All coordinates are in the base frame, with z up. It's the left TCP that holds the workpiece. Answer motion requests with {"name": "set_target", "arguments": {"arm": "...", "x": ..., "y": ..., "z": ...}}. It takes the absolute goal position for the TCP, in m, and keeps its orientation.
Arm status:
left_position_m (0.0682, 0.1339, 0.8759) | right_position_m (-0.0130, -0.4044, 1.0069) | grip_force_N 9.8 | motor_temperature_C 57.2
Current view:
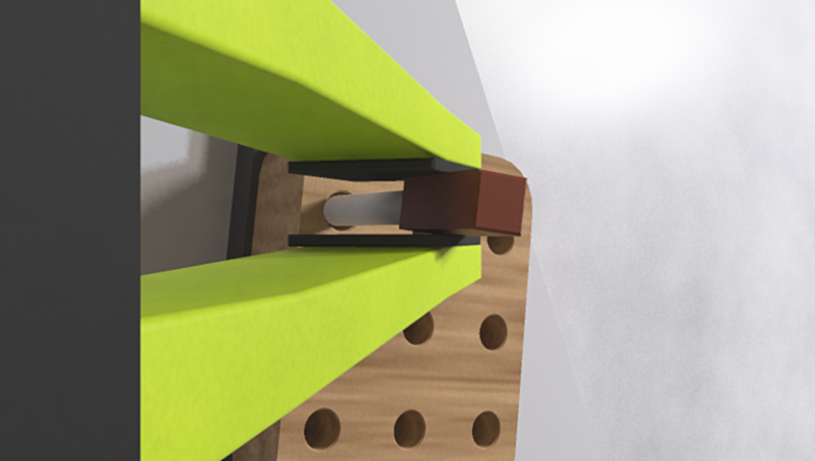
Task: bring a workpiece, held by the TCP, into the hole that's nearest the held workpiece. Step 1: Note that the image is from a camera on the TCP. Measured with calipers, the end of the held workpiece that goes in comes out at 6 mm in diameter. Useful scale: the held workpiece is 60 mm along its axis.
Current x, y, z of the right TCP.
(-0.0130, -0.4044, 1.0069)
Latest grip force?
9.8 N
